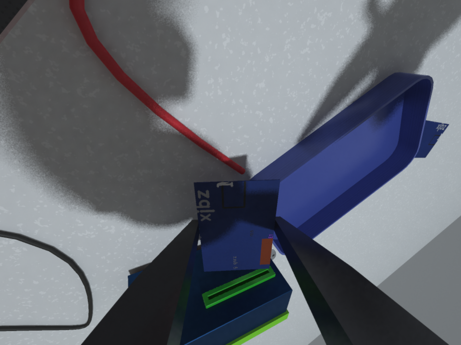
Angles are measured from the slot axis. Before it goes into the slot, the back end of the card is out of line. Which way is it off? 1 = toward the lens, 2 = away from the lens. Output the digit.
2
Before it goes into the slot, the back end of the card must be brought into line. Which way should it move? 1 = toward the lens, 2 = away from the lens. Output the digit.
1
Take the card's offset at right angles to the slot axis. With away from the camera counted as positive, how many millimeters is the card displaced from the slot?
5.6 mm
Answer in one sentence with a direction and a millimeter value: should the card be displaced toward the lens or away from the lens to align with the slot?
It should be displaced 5.6 mm toward the lens.
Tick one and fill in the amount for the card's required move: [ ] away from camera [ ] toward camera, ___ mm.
Toward camera, 5.6 mm
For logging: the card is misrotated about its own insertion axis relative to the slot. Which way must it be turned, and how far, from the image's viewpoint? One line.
counterclockwise 21.2 degrees
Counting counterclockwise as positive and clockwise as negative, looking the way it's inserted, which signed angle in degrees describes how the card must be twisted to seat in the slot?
21.2°
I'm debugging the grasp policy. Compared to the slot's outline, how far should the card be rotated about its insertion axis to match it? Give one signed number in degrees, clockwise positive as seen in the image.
-21.2°
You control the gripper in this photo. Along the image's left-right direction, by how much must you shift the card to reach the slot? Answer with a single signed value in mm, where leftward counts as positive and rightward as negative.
-3.2 mm
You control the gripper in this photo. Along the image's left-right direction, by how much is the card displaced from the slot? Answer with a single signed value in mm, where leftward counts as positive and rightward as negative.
+3.2 mm
